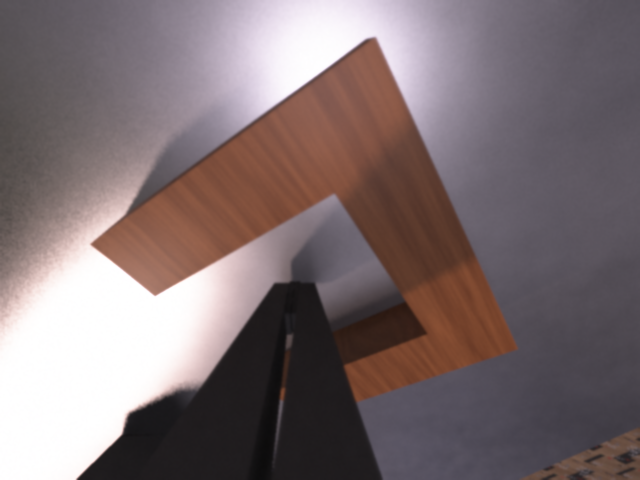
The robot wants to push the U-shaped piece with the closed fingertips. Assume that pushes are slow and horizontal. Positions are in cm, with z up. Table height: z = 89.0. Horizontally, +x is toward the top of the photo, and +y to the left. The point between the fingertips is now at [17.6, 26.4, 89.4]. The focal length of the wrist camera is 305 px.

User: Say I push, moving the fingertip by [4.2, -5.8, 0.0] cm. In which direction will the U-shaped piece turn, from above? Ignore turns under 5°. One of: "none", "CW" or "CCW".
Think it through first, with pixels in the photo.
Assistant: The push goes from [295, 290] to [450, 205].
In the photo, it goes mostly right.
The center of mass is at [348, 273]. Projected to the push's height, it's at [347, 264].
The push's line passes through the center of mass.
Pushing right, through the center of mass, slides it with almost no turn.
Answer: none
